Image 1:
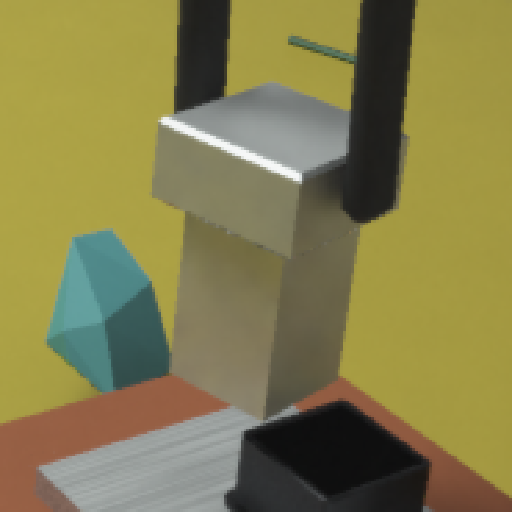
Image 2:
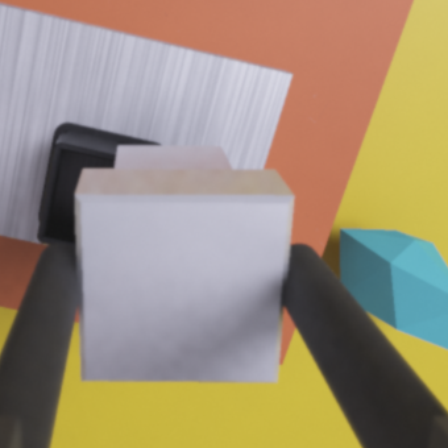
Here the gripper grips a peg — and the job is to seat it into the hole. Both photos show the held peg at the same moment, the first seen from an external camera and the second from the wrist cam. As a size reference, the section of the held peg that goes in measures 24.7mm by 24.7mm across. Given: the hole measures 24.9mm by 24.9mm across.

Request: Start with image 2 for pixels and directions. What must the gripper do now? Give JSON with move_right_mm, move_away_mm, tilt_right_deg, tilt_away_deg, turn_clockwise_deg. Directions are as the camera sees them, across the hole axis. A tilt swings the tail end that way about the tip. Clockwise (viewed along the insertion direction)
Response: {"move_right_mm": -17.9, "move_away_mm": 7.0, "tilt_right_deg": 0, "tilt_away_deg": 0, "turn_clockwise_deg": 13}
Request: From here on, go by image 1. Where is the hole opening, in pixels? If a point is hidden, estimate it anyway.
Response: (336, 446)
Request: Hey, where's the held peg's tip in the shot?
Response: (254, 376)
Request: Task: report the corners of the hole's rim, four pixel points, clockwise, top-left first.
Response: (251, 432), (343, 403), (422, 461), (329, 495)
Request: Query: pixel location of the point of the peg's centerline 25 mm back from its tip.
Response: (267, 266)
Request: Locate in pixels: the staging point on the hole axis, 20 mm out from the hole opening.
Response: (349, 361)
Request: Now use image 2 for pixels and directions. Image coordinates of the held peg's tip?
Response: (168, 194)
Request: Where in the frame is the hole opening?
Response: (97, 205)
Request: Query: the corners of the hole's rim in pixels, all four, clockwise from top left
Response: (60, 150), (154, 171), (133, 257), (43, 237)
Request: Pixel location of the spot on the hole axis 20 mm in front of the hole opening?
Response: (92, 231)
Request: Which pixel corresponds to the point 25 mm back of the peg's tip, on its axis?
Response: (173, 231)
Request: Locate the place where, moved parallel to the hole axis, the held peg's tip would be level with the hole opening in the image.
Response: (166, 182)
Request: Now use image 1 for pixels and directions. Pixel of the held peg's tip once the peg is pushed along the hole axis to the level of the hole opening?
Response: (248, 421)
